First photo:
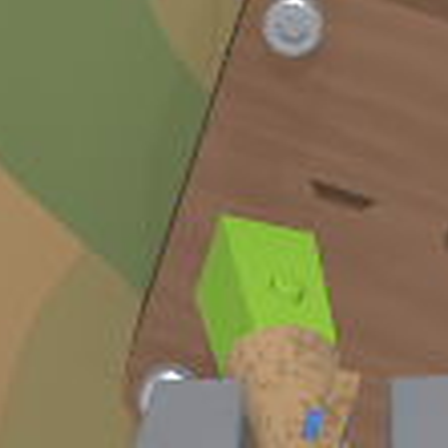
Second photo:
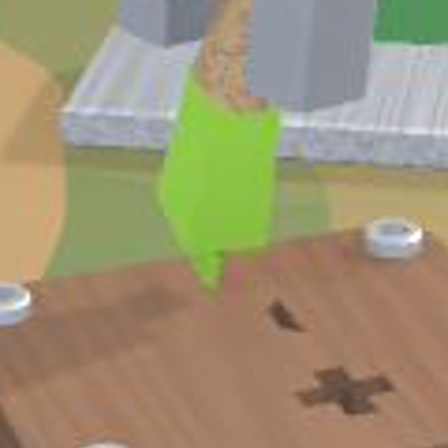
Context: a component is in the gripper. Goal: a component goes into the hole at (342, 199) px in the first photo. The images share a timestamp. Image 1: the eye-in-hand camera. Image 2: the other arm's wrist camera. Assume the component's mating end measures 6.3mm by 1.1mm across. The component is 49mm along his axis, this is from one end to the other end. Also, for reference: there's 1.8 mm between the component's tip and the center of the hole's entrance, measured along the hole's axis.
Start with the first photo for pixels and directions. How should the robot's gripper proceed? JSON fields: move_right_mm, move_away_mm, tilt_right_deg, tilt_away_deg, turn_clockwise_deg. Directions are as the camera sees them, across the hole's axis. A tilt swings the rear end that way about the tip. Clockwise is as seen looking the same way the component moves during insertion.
{"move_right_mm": 10.4, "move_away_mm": -3.6, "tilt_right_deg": -14, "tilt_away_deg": 2, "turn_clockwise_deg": 0}
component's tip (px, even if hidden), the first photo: (244, 230)
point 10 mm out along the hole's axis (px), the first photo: (340, 252)
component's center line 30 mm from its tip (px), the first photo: (295, 412)
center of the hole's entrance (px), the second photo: (282, 316)
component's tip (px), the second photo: (200, 271)
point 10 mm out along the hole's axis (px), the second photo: (282, 228)
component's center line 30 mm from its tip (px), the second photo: (245, 33)
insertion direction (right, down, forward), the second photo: [0.00, 0.96, 0.28]
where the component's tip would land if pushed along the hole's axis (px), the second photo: (200, 286)
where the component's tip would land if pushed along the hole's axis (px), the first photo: (246, 221)
